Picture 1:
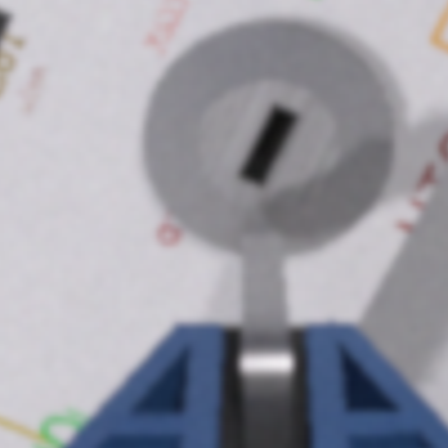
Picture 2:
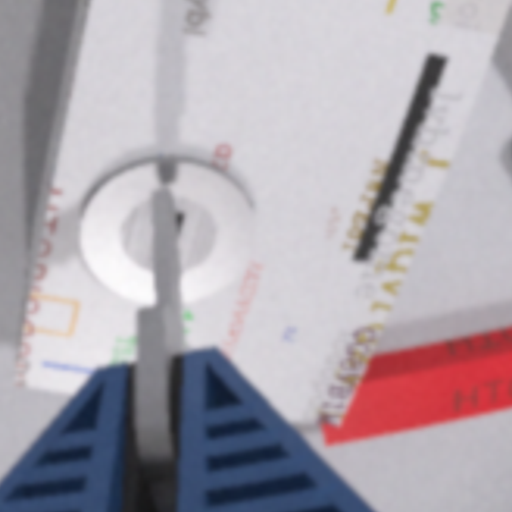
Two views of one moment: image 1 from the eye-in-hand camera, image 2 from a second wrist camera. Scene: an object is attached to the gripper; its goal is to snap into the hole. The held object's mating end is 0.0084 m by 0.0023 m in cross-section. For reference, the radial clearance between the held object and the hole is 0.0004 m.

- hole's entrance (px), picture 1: [268, 145]
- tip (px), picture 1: [255, 226]
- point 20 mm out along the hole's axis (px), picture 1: [266, 231]
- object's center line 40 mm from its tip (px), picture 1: [263, 402]
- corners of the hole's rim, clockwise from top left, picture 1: [274, 102], [301, 114], [263, 188], [236, 176]
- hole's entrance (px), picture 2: [168, 236]
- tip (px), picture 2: [165, 197]
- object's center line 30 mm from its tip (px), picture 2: [171, 356]
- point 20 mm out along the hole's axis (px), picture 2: [174, 325]
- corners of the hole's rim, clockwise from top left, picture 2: [165, 209], [185, 212], [171, 262], [151, 259]
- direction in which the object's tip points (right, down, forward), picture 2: [-0.03, -0.49, 0.87]
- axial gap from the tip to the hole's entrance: 2.1 mm
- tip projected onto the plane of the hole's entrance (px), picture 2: [165, 189]
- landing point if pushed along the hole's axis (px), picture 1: [256, 217]
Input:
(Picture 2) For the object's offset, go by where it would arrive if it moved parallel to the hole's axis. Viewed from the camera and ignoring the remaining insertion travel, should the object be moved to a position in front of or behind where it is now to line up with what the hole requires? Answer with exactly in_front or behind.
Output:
behind
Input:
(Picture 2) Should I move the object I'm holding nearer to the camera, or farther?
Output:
I should move it farther.
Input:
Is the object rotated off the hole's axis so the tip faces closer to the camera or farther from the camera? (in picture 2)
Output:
closer
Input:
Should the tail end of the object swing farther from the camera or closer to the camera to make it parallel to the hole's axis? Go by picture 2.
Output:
closer
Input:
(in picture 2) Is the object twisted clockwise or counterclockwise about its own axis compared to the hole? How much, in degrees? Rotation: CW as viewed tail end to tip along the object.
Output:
counterclockwise, 25°
